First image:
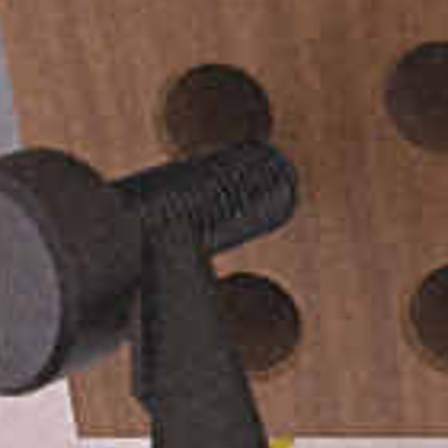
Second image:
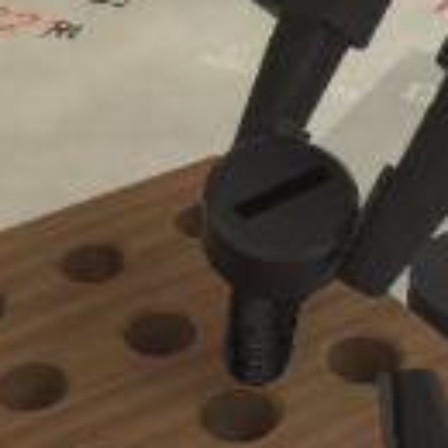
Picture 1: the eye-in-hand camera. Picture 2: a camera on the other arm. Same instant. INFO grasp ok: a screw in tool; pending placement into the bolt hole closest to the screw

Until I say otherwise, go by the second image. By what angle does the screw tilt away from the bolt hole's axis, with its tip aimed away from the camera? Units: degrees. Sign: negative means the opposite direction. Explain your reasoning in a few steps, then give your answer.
If it were straight, the screw would be seen about 50° from end-on
It's seen about 30° from end-on
Its back end leans 50 - 30 = 20° toward the camera, so its tip points away from the camera
Final answer: +20
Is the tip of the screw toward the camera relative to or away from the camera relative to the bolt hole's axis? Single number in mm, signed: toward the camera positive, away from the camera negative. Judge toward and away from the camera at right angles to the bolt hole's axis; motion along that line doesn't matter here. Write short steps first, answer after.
The second image: tip at [255, 357], bolt hole at [238, 411]
The first image: tip at [259, 185], bolt hole at [215, 120]
Let g be the gap along the axis, d the offset away from the second image's camera, and s the offset to the right in the second image
s ≈ 2.4 mm
In the second image it looks 7.8 mm out along the axis: 0.74 g + 0.68 d - 0.01 s = 7.8
In the first image it looks 7.5 mm across the axis (right is positive): 0.96 d + 0.27 s = 7.5
Solving: g = 4.0 mm, d = 7.1 mm
Final answer: -7.1
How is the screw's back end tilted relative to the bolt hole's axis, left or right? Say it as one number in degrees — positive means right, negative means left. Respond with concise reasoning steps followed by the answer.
Tip at [255, 357]
30 mm back along its center line: [275, 241]
If it were straight, that would be at [255, 184]
The difference has a component of 18.6 px right
At about 7.74 px/mm, that's 18.6 / 7.74 = 2.4 mm
Its back end leans asin(2.4 / 30) = 5° that way, so its tip points left
Final answer: +5
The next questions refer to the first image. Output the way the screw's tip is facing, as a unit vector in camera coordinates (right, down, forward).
[0.65, -0.20, 0.74]
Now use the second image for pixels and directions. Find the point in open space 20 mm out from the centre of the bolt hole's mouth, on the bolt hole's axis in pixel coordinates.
[237, 301]
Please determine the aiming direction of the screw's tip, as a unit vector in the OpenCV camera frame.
[-0.03, 0.48, 0.88]
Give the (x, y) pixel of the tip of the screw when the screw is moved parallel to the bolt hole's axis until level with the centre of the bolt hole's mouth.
[255, 378]
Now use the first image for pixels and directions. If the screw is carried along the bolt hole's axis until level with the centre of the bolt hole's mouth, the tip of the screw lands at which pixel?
[268, 172]
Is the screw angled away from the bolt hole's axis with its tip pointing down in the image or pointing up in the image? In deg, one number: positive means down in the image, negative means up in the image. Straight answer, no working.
+3
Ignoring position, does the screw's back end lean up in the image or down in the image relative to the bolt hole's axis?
up
